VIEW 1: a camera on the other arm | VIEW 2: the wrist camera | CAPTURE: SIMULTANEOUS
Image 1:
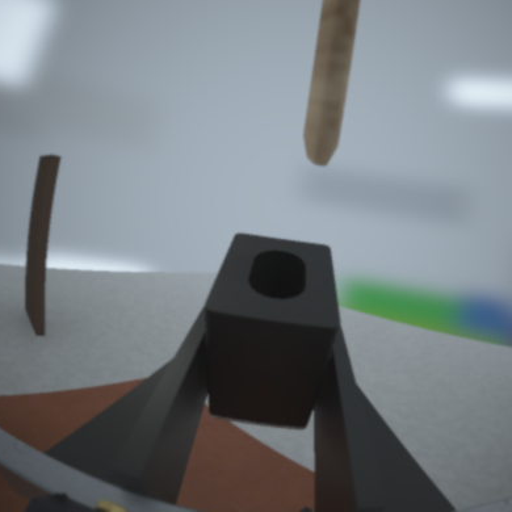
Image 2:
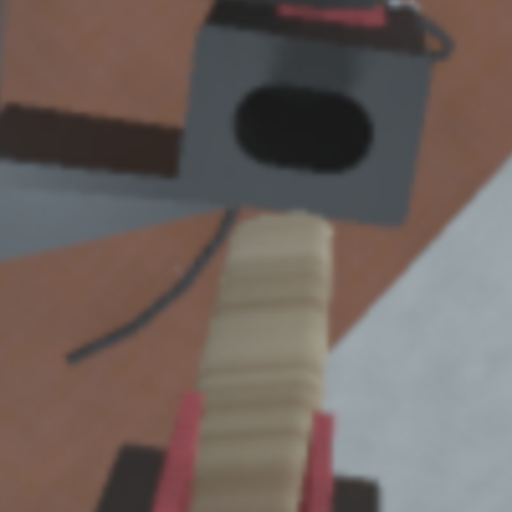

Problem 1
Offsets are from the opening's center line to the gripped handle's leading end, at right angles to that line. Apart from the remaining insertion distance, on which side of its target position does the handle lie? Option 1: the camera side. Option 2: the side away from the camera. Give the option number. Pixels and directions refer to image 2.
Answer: 2
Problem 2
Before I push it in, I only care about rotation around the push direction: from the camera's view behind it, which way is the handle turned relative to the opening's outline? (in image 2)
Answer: Counterclockwise
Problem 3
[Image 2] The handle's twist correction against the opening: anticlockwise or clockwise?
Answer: The twist correction is clockwise.
